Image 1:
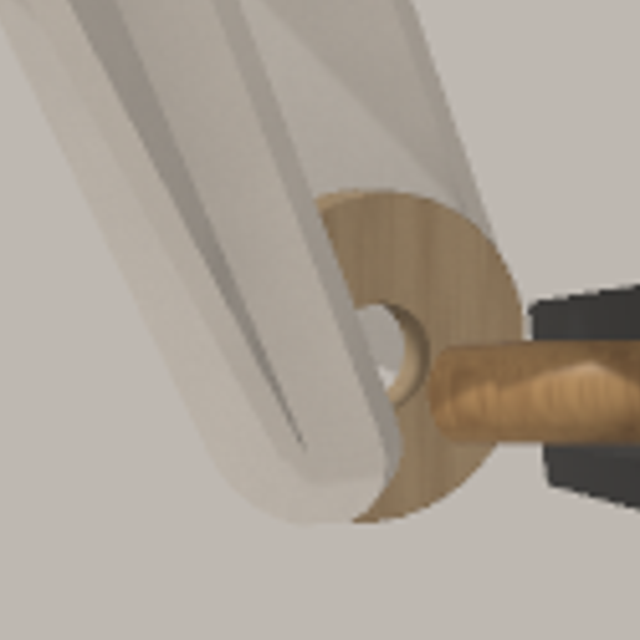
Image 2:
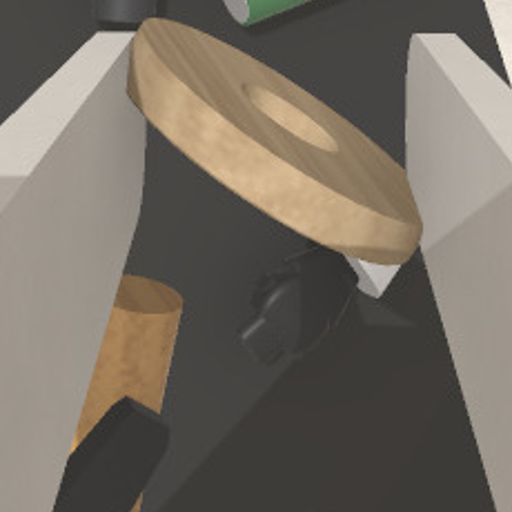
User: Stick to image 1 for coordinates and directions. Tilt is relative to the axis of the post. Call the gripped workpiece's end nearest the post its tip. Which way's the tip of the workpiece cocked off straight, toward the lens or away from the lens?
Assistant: Toward
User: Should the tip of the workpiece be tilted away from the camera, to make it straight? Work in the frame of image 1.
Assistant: Yes
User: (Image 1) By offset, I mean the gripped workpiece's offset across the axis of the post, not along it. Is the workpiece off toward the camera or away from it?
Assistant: away
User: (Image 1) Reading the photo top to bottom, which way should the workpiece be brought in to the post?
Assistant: Toward the bottom
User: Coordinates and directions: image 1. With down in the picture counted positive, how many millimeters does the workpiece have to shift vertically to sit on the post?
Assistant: 4 mm
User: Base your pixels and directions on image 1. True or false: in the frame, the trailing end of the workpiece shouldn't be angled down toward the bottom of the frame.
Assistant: False
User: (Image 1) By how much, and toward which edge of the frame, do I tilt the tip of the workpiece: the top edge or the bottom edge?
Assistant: 10° toward the top edge
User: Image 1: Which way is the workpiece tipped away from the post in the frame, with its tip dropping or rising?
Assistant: dropping
